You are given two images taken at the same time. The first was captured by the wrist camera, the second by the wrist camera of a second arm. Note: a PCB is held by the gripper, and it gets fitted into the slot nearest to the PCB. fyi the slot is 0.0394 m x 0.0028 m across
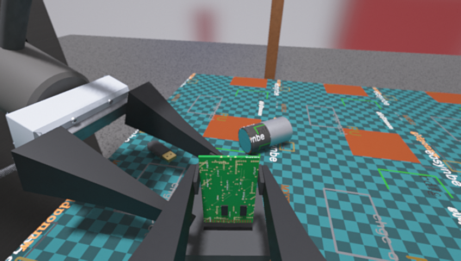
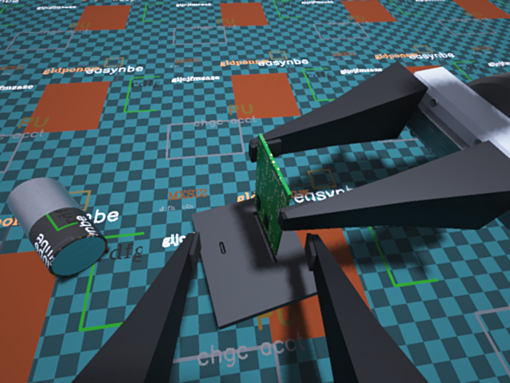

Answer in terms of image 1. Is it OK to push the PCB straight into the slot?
Yes. It's lined up and straight, so guide it straight in.
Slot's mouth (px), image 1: [228, 228]
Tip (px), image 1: [228, 221]
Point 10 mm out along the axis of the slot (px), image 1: [228, 220]
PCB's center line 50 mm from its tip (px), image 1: [228, 175]
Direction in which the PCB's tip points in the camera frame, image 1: [-0.01, 0.84, 0.54]
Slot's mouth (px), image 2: [264, 235]
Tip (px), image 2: [265, 229]
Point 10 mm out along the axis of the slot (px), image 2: [265, 228]
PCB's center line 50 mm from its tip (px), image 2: [270, 182]
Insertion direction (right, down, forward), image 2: [-0.03, 0.58, 0.82]
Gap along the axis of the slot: 8.5 mm
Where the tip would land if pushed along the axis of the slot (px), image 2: [264, 235]
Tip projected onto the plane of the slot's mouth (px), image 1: [228, 228]
